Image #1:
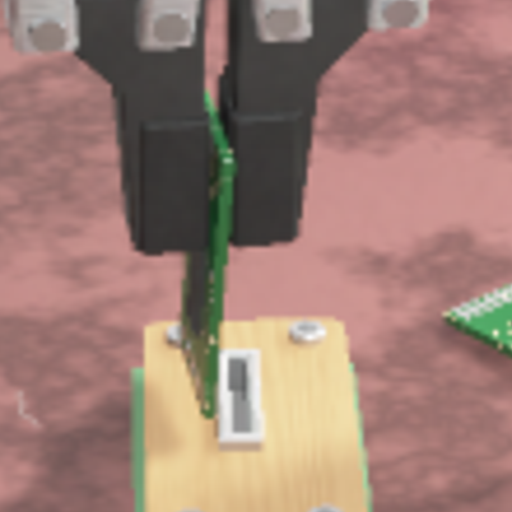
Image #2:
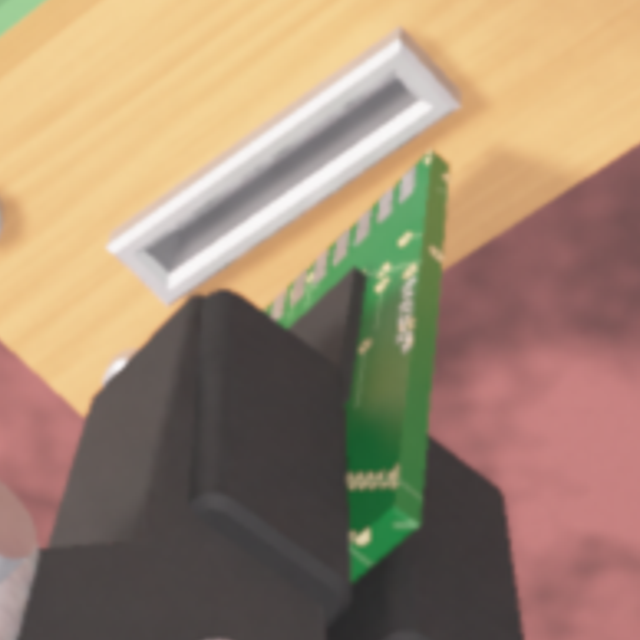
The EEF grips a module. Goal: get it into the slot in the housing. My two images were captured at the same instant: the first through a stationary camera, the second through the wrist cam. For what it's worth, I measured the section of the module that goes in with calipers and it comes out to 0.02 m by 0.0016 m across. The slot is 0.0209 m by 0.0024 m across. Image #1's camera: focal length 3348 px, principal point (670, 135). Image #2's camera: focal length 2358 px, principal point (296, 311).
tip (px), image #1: (196, 380)
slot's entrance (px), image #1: (238, 391)
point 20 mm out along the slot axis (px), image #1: (238, 259)
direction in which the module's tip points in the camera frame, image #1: [-0.13, 0.88, 0.45]
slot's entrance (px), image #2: (278, 182)
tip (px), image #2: (332, 258)
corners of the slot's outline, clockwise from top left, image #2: (143, 255), (395, 78), (420, 105), (169, 279)
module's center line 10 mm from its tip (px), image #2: (319, 338)
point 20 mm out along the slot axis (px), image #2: (246, 368)
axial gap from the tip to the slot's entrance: 2 mm
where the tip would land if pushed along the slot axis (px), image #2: (334, 243)
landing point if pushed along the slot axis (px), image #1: (196, 391)
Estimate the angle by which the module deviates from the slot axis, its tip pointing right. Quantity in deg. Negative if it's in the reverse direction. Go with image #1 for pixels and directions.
-4
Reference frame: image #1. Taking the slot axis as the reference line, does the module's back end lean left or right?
right
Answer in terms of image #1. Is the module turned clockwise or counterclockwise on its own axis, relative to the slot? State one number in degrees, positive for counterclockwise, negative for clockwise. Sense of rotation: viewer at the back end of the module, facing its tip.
8
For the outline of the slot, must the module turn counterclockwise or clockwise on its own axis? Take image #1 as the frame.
clockwise
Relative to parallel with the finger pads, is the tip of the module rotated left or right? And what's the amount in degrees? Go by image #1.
left, 4°
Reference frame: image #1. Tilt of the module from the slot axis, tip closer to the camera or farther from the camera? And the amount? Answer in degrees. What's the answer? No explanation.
farther, 2°
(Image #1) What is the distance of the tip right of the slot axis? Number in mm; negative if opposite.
-6
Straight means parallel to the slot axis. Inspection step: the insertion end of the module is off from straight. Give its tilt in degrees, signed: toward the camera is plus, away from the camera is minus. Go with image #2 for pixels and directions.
-4°
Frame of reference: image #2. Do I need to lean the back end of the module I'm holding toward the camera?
No.
